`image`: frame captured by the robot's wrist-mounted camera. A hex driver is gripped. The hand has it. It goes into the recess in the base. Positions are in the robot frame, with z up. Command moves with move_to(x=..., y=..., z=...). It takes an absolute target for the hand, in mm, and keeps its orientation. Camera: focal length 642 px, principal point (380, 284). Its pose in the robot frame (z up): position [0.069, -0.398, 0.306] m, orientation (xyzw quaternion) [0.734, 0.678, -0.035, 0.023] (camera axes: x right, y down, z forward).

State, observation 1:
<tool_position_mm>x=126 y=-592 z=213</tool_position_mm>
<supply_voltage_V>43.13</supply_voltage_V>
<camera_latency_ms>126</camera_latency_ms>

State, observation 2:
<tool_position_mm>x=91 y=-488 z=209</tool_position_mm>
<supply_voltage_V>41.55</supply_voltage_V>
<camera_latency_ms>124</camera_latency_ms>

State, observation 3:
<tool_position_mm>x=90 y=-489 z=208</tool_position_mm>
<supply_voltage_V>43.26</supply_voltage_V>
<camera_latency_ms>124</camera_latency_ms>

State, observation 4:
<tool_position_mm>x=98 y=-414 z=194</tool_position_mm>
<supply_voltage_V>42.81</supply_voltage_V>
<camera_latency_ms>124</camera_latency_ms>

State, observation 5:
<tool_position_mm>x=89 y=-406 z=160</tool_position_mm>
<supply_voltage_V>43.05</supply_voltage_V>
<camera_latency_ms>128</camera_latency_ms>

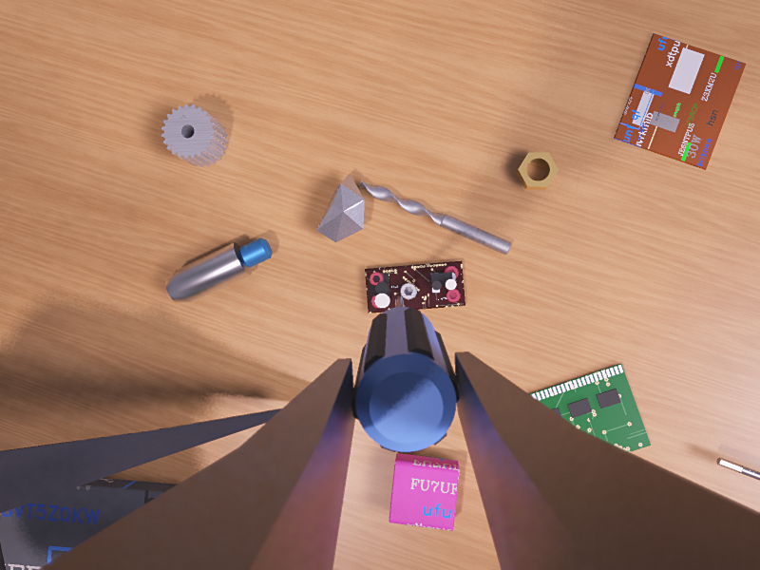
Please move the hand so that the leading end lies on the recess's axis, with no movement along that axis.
move_to(x=86, y=-402, z=160)
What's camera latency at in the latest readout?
128 ms
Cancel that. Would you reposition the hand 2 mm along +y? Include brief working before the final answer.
Now at x=89 y=-406 z=160
Move by x=0 y=2 z=0
x: 89 + 0 = 89
y: -406 + 2 = -404
z: 160 + 0 = 160
Answer: move_to(x=89, y=-404, z=160)
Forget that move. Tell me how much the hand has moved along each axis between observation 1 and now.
x=-37 y=186 z=-53
